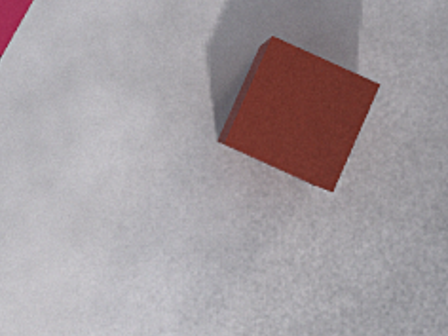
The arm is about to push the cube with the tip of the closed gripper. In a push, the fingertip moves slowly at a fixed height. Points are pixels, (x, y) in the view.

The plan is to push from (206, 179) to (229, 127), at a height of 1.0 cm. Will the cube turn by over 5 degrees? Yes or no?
Yes
